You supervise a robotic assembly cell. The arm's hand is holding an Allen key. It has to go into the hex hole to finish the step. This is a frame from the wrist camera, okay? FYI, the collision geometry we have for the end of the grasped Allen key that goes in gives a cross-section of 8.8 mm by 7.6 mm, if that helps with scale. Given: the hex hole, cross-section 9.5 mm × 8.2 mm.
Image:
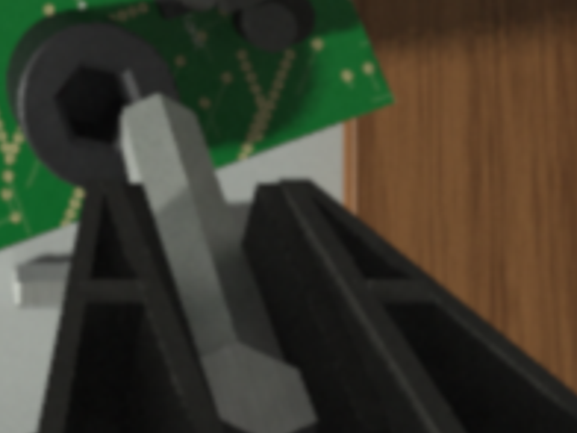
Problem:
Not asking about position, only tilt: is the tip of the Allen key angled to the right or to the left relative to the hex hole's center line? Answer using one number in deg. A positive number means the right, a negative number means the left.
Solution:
+6
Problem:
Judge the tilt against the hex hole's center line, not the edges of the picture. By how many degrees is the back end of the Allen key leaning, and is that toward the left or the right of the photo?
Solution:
6°, toward the left.
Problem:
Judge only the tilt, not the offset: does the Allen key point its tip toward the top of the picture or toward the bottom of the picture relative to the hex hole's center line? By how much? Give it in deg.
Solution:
up, 20°
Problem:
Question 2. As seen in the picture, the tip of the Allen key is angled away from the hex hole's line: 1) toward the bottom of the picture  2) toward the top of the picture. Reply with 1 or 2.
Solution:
2
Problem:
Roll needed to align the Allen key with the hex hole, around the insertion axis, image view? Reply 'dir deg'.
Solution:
ccw 20
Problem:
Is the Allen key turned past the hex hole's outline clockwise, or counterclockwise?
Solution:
clockwise
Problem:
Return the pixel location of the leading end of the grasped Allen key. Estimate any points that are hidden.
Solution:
(157, 126)
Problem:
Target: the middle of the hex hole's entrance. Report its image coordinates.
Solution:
(100, 107)
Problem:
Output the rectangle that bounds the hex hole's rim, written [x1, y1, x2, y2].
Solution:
[62, 69, 137, 145]
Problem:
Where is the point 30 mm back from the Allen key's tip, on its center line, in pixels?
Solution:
(221, 343)
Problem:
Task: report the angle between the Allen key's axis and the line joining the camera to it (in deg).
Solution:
34°
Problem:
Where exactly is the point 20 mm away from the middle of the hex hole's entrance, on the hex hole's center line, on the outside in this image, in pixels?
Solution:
(144, 155)
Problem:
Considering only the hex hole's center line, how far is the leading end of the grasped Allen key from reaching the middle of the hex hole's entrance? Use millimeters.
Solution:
9.4 mm
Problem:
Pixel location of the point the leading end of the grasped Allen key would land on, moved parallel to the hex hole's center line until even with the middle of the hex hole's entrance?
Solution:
(135, 105)
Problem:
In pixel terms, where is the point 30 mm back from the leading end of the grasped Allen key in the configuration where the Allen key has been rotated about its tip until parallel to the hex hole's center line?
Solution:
(257, 220)
